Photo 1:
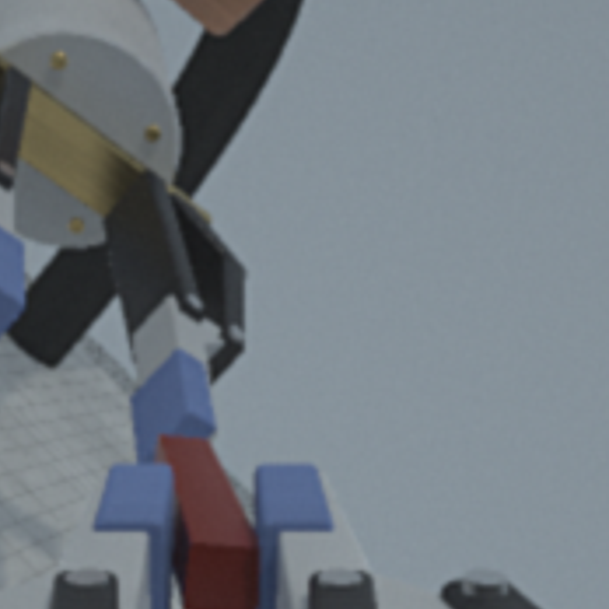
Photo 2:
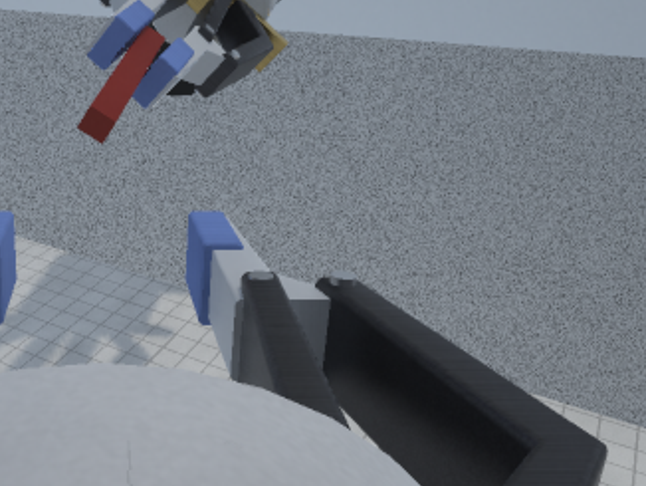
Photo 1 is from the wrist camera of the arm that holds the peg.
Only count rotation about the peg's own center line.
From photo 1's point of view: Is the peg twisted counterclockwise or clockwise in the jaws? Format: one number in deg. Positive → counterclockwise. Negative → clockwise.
-7.1
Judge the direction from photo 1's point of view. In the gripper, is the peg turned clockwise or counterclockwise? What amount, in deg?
clockwise, 7.1°
